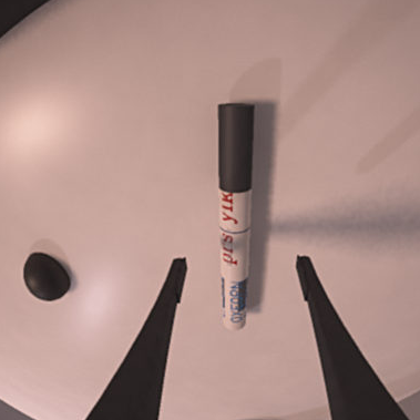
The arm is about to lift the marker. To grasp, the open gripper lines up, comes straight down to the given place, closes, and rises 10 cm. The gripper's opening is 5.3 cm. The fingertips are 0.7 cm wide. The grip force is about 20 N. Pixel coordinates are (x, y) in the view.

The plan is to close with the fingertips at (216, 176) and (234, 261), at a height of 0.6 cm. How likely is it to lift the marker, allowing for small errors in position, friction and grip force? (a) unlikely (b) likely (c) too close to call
a
